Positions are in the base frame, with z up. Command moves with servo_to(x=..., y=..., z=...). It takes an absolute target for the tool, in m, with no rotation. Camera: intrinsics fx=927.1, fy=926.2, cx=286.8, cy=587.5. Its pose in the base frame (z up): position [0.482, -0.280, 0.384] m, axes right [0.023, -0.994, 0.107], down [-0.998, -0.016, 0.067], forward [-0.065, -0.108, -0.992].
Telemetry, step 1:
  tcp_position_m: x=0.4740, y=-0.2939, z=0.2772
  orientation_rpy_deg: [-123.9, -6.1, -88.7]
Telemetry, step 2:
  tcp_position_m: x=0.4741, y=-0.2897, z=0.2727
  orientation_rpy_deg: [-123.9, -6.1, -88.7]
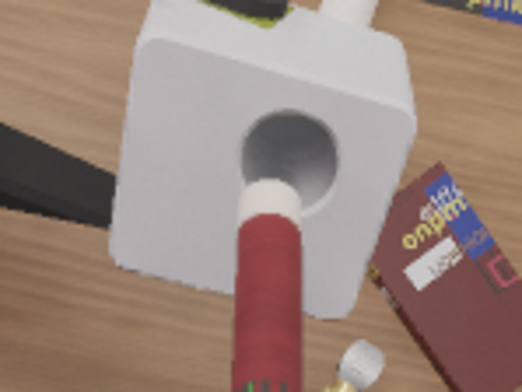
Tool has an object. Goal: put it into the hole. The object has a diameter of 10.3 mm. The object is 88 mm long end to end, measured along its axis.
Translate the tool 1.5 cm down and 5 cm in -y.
servo_to(x=0.4741, y=-0.3397, z=0.2577)

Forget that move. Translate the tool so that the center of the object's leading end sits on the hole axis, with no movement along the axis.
servo_to(x=0.4722, y=-0.2926, z=0.2712)

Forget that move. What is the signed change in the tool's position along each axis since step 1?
x=0.0001, y=0.0042, z=-0.0045
